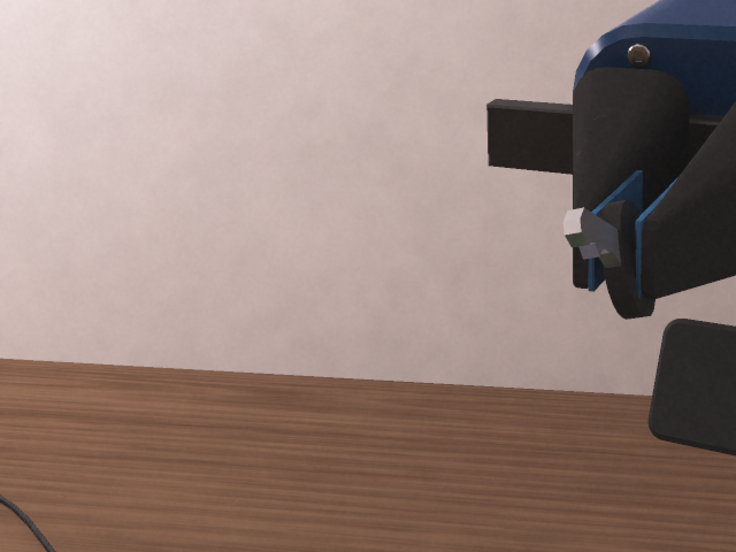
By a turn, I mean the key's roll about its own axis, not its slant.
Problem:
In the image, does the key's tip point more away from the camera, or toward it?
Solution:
Toward
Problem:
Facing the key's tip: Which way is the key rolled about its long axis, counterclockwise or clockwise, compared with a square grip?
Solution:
Counterclockwise
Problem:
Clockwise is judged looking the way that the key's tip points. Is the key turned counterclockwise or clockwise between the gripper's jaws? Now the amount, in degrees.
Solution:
Clockwise, 17°
